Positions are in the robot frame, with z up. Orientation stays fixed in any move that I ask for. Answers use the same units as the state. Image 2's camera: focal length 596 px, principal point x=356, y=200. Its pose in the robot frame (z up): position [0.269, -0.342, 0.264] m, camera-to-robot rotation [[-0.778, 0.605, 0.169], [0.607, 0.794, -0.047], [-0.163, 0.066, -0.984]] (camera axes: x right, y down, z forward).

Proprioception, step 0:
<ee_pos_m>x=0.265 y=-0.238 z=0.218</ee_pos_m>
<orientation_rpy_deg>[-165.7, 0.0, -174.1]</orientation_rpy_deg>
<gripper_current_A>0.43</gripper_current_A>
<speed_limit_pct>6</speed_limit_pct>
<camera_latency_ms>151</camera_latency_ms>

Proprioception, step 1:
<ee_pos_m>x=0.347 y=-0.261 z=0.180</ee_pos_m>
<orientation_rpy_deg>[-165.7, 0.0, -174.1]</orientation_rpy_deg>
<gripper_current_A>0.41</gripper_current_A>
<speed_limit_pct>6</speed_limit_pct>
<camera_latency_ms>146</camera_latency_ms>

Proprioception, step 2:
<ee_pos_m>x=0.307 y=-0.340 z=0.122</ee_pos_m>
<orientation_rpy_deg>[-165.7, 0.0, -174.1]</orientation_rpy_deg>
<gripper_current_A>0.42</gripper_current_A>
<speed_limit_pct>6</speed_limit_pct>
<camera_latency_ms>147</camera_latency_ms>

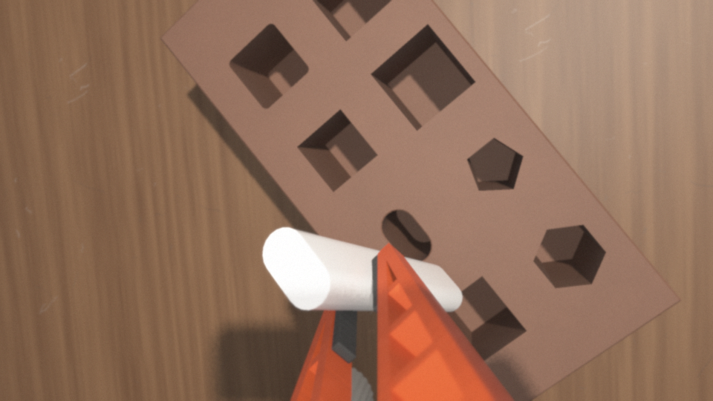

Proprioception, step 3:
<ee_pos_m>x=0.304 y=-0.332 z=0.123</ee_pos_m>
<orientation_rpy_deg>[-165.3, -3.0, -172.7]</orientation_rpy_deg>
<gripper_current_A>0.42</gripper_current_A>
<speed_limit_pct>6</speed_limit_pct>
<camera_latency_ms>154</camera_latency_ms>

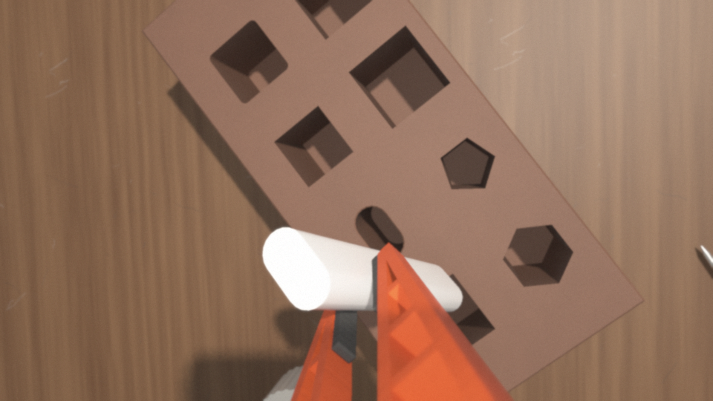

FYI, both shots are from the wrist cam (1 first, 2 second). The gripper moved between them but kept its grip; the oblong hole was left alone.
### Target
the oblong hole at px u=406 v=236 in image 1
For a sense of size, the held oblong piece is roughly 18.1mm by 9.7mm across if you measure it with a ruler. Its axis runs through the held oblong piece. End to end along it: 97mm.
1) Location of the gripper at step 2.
x=0.307 y=-0.340 z=0.122

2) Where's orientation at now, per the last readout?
[-165.3, -3.0, -172.7]

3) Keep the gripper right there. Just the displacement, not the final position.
x=0.000 y=0.000 z=0.000
